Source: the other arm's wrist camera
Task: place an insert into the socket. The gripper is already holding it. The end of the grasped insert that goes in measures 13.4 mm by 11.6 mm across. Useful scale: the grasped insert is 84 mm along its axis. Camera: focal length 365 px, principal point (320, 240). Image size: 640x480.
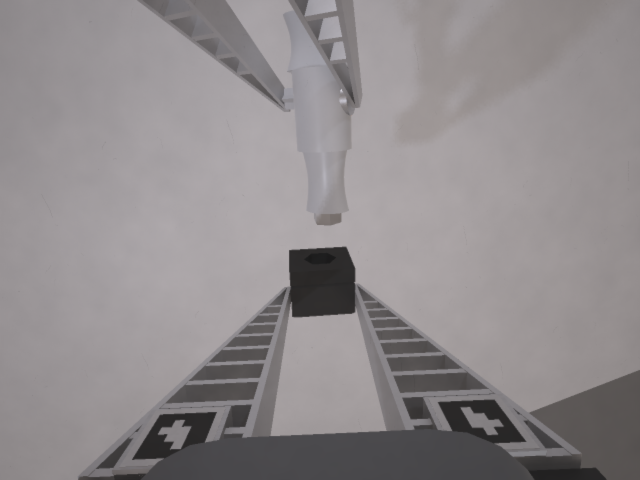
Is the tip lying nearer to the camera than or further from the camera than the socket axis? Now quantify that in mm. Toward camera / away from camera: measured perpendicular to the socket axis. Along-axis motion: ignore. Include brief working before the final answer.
Tip at (327, 221), socket at (320, 258)
Gap along the axis ≈ 18.2 mm
Pushed straight in, it lands at (328, 258)
Its miss has a component of 0.1 px further from the camera
Scale that way ≈ 0.81 px/mm
Offset = 0.1 / 0.81 = 0.1 mm
Final answer: 0.1 mm further

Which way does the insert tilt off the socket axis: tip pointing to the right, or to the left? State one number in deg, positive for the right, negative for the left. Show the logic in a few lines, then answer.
Tip at (327, 221)
50 mm back along its center line: (322, 106)
If it were straight, that would be at (324, 106)
The difference has a component of 2.3 px to the left
At about 2.41 px/mm, that's 2.3 / 2.41 = 1.0 mm
Its tail end leans asin(1.0 / 50) = 1° that way, so its tip points to the right
Final answer: 1
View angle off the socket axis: 67°
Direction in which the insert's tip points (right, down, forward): [0.05, 0.94, 0.34]
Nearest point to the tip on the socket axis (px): (318, 222)
